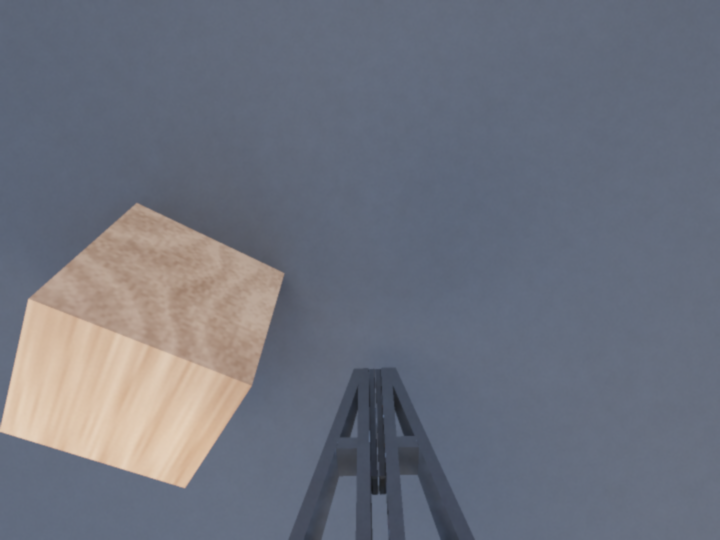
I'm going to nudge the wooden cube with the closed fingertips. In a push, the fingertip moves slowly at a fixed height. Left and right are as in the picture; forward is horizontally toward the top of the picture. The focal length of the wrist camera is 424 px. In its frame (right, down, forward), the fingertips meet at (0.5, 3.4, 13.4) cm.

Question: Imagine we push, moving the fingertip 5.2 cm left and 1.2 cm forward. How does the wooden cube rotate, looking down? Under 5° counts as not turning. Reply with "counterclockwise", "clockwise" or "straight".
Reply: straight
